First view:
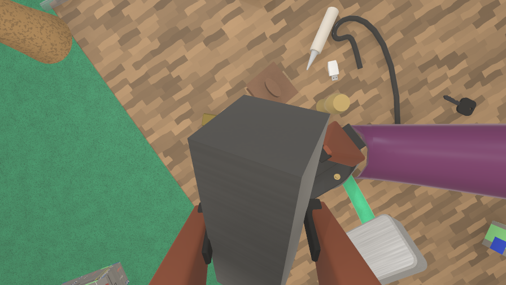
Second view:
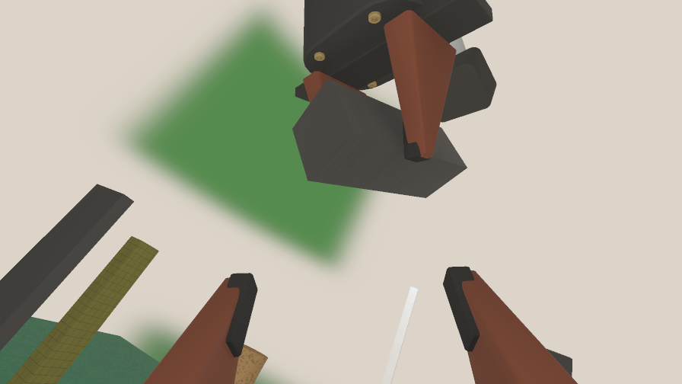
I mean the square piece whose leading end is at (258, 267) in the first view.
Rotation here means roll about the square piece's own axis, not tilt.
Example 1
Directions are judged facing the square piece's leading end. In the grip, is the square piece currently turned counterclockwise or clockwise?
Counterclockwise
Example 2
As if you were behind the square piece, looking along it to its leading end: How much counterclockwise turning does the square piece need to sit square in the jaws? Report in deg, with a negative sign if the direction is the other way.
27
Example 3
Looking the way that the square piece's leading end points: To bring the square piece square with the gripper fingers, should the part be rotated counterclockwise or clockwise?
Counterclockwise
